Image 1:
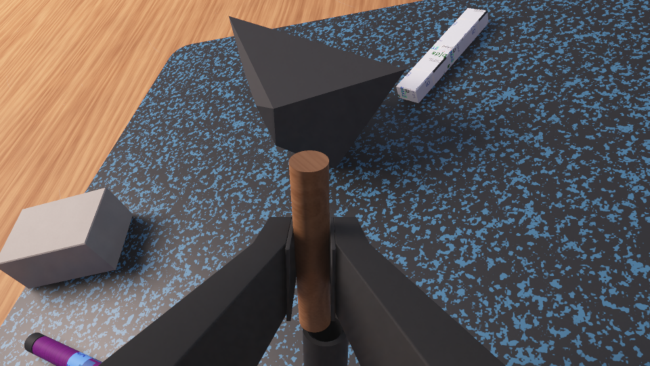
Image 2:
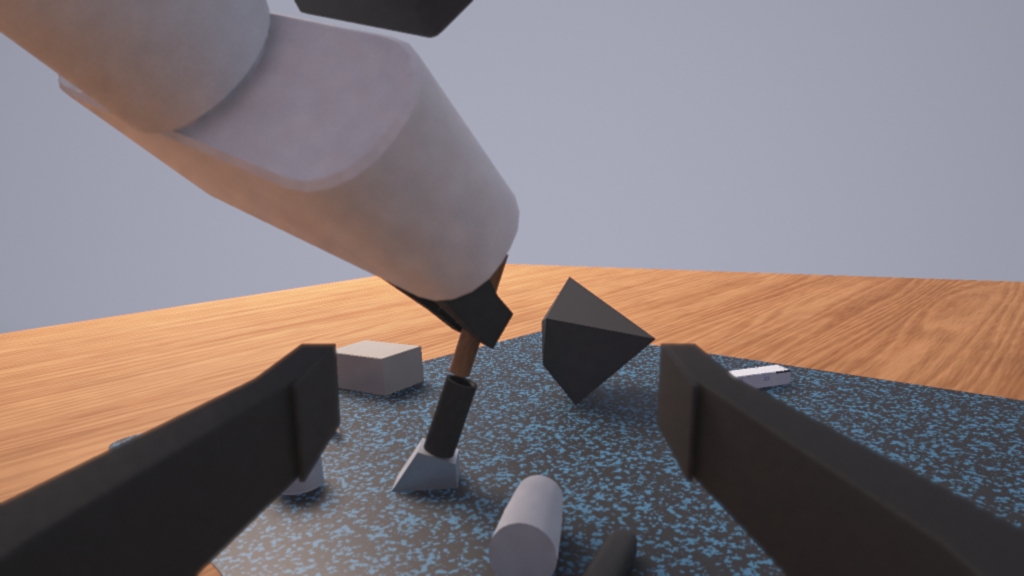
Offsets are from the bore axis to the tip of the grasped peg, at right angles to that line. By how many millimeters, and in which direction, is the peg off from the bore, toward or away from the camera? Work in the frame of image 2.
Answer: 3 mm away from the camera
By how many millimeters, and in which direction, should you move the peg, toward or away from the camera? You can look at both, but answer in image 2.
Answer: 3 mm toward the camera
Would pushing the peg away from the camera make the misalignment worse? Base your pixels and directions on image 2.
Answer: Yes
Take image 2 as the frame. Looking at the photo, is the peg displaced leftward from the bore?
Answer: Yes
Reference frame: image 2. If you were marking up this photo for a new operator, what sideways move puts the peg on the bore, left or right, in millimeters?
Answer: Right, 3 mm
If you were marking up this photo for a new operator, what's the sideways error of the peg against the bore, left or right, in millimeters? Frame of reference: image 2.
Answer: Left, 3 mm
